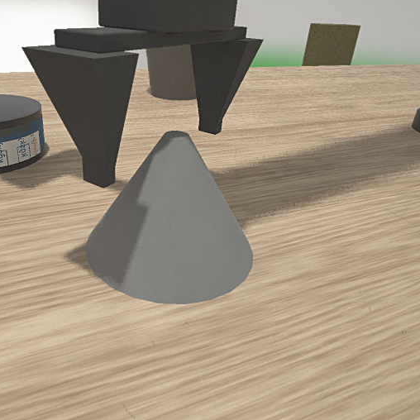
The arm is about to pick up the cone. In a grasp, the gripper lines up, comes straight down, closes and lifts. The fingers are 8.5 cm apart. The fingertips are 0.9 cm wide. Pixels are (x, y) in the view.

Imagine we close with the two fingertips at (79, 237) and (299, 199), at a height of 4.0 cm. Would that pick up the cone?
No
